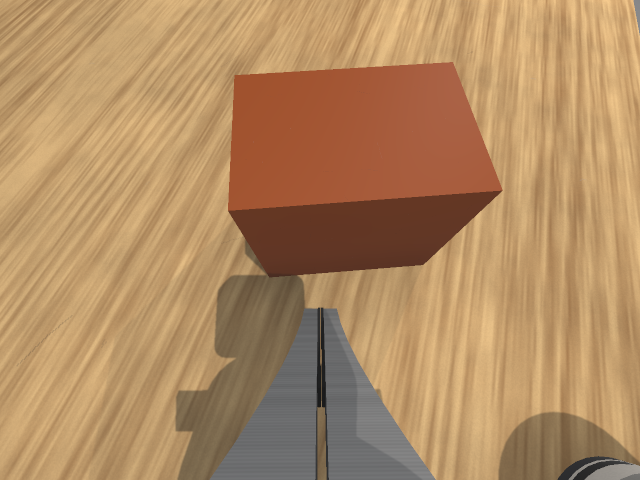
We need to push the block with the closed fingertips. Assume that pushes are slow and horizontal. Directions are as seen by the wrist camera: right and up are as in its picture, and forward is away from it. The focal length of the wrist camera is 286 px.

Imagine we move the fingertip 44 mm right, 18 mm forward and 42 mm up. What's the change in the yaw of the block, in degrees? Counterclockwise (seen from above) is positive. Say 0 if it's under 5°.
14
